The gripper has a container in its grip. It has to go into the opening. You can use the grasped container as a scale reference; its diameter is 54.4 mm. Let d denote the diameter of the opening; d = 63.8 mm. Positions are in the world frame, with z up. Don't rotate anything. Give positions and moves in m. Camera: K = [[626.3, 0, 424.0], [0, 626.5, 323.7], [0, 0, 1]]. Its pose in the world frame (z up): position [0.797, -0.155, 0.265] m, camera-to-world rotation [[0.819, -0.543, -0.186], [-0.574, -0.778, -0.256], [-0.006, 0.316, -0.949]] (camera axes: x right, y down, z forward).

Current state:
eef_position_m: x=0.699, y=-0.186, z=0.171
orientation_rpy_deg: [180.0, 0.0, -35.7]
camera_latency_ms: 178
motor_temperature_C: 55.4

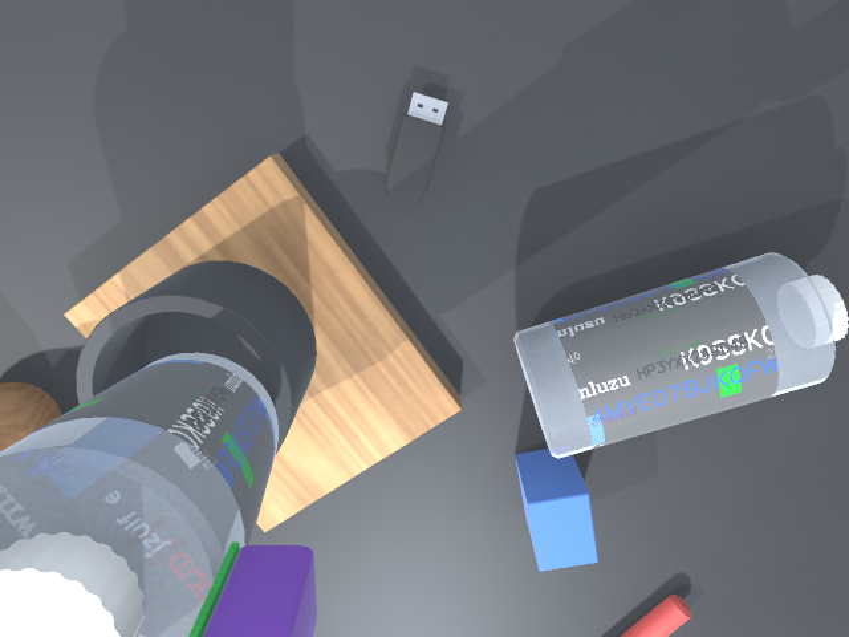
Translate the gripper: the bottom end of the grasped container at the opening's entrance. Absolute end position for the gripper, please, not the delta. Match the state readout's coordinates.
x=0.697, y=-0.176, z=0.159
